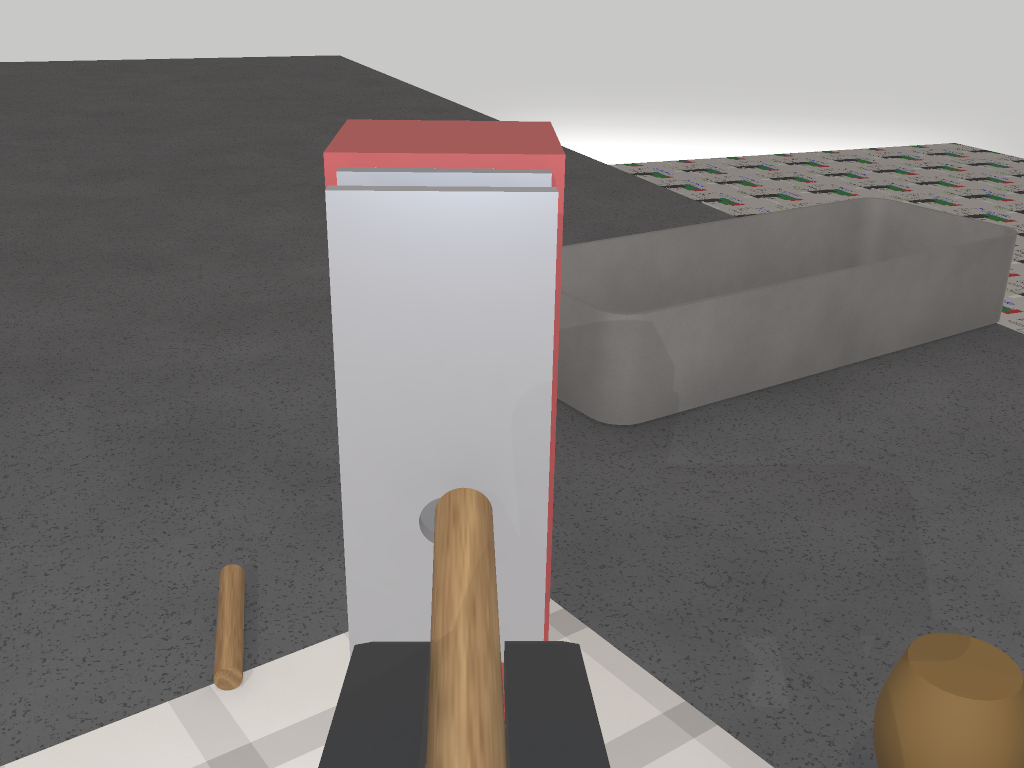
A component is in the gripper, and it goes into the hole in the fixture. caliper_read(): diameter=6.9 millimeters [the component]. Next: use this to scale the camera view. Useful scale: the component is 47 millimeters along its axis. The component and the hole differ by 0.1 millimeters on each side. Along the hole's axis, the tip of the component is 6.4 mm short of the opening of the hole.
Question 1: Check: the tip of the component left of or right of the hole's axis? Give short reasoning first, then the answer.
Tip at (463, 512), hole at (447, 522)
Gap along the axis ≈ 6.4 mm
Pushed straight in, it lands at (464, 487)
Its miss has a component of 15.9 px right
Scale that way ≈ 7.9 px/mm
Offset = 15.9 / 7.9 = 2.0 mm
Final answer: right
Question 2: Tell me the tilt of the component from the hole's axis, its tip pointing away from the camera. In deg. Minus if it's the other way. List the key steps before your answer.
If it were straight, the component would be seen about 30° from end-on
It's seen about 32° from end-on
Its rear end leans 32 - 30 = 2° farther from the camera, so its tip points closer to the camera
Final answer: -2
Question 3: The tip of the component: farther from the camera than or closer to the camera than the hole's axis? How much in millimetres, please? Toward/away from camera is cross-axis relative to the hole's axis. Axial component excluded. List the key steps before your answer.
Tip at (463, 512), hole at (447, 522)
Gap along the axis ≈ 6.4 mm
Pushed straight in, it lands at (464, 487)
Its miss has a component of 35.0 px closer to the camera
Scale that way ≈ 6.94 px/mm
Offset = 35.0 / 6.94 = 5.0 mm
Final answer: closer, 5.0 mm
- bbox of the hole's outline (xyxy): [419, 497, 475, 546]
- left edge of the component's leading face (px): (434, 512)
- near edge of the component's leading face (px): (464, 487)
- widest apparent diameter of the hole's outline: 56 px
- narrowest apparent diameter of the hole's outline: 49 px
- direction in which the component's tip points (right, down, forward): [-0.05, -0.42, 0.91]
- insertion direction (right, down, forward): [-0.03, -0.39, 0.92]
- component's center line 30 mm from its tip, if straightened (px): (461, 671)
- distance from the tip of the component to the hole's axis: 5.4 mm
